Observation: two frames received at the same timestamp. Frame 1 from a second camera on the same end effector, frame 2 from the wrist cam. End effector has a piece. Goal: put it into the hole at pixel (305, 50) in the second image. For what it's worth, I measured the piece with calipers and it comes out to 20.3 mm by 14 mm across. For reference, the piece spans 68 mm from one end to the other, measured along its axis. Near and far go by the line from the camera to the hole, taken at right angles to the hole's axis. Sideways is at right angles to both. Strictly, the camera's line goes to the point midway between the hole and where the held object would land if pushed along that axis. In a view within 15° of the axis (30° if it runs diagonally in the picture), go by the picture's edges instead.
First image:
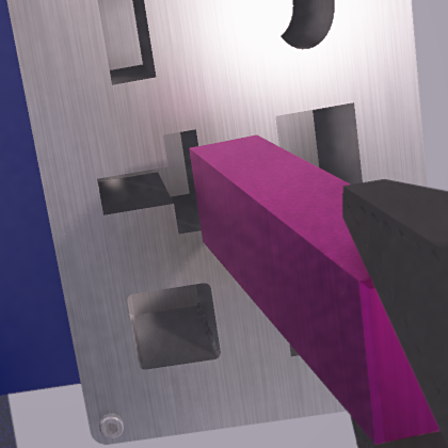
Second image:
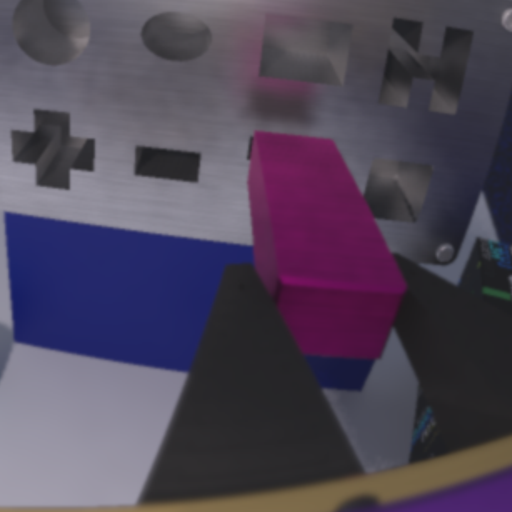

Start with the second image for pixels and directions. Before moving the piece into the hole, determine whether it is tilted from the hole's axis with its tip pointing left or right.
left
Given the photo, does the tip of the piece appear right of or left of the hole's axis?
left
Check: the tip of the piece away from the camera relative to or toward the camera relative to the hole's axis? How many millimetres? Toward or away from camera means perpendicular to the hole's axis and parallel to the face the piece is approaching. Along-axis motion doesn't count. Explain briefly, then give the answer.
The second image: tip at [289, 159], hole at [305, 50]
The first image: tip at [228, 188], hole at [320, 160]
Let g be the gap along the axis, d the offset away from the second image's camera, and s the offset to the right in the second image
s ≈ -11.7 mm
In the second image it looks 23.9 mm out along the axis: 0.3 g + 0.95 d + 0.12 s = 23.9
In the first image it looks -11.0 mm out along the axis: 0.4 g - 0.36 d + 0.84 s = -11.0
Solving: g = 16.4 mm, d = 21.5 mm
So: away, 21.5 mm
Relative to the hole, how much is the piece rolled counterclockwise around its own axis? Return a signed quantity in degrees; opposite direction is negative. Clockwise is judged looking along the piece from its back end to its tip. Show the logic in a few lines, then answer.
Across its tip, its midline runs from [253, 155] to [324, 163]
Matched to the hole, that would run from [253, 155] to [324, 163]
So it's rolled about 0°
So: 0
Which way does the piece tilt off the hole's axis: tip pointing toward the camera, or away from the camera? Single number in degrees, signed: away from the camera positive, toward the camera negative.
5
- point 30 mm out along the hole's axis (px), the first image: [377, 197]
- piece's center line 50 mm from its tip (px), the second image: [318, 261]
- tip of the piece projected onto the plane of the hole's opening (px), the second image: [284, 132]
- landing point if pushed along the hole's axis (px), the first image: [212, 168]
